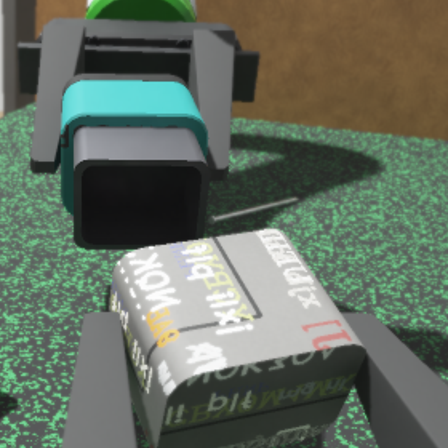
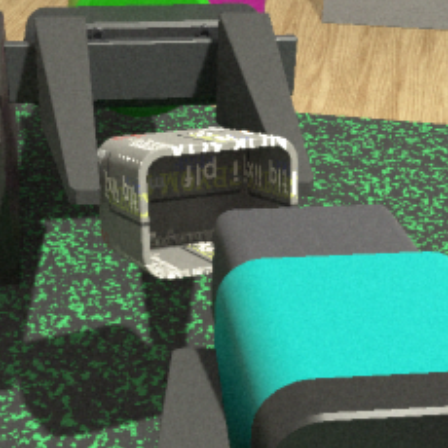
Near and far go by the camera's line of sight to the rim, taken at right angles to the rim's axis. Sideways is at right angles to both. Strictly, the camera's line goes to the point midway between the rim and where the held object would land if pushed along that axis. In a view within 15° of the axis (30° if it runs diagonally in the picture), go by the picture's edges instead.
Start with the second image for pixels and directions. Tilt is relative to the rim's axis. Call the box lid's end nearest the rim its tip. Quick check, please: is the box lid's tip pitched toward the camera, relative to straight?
Yes

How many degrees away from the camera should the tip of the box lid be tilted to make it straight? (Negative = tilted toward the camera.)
7.4°

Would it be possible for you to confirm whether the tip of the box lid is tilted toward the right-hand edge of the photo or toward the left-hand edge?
It is tilted toward the right-hand edge.

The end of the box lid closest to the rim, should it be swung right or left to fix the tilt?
It should be swung left.

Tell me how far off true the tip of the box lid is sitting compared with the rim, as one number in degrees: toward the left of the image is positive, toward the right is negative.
-19.7°

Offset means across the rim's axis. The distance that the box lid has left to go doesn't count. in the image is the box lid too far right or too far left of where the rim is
too far left

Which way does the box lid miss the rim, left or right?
left

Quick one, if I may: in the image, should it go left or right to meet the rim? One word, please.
right
